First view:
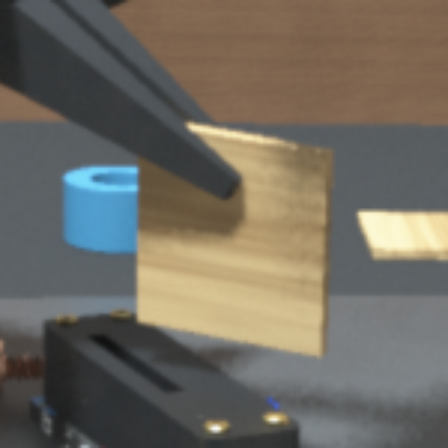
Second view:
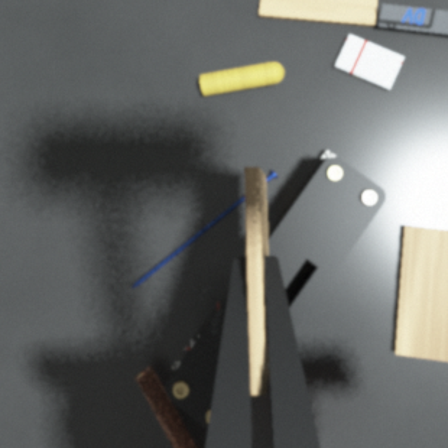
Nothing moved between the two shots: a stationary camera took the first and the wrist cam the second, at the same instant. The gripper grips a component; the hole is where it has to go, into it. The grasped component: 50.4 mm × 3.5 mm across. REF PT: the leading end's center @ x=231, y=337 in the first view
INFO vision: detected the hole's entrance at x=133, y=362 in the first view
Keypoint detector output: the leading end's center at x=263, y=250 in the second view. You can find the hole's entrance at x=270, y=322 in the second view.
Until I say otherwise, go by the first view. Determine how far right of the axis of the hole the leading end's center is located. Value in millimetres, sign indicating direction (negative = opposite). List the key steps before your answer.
Leading end at x=231, y=337, hole at x=133, y=362
Gap along the axis ≈ 10.7 mm
Pushed straight in, it lands at x=230, y=378
Its miss has a component of 97.3 px right
Scale that way ≈ 4.1 px/mm
Offset = 97.3 / 4.1 = 23.7 mm
Answer: 23.7

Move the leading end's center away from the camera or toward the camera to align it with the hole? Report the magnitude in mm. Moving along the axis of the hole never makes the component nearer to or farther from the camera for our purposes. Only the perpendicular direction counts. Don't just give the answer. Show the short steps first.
The first view: leading end at x=231, y=337, hole at x=133, y=362
The second view: leading end at x=263, y=250, hole at x=270, y=322
Let g be the gap along the axis, d the offset away from the first view's camera, and s the offset to the right in the first view
s ≈ 23.7 mm
In the first view it looks 6.4 mm out along the axis: 0.95 g + 0.3 d - 0.01 s = 6.4
In the second view it looks -8.1 mm across the axis (right is positive): -0.71 d - 0.71 s = -8.1
Solving: g = 10.9 mm, d = -12.3 mm
Answer: 12.3 mm away

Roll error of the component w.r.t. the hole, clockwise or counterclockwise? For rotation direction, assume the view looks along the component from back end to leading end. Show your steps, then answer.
Across its leading end, its midline runs from x=140, y=319 to x=323, y=355
Matched to the hole, that would run from x=190, y=306 to x=275, y=371
So it's rolled about 38° counterclockwise
Answer: counterclockwise

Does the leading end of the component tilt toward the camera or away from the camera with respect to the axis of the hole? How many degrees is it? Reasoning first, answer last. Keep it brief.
If it were straight, the component would be seen about 73° from end-on
It's seen about 70° from end-on
Its back end leans 73 - 70 = 3° toward the camera, so its leading end points away from the camera
Answer: 3 degrees away
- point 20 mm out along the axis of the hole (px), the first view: x=134, y=286
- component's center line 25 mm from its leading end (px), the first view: x=233, y=243
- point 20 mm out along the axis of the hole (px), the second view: x=265, y=341
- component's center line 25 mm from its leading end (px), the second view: x=260, y=260
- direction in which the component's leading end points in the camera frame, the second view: [0.05, 0.14, 0.99]
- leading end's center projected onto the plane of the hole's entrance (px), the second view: x=266, y=246

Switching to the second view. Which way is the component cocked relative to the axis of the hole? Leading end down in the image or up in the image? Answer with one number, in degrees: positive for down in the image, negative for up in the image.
2

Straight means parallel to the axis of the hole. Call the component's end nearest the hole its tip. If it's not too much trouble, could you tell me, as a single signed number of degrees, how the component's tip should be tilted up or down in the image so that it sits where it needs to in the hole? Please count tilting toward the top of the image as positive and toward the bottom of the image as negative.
+2°
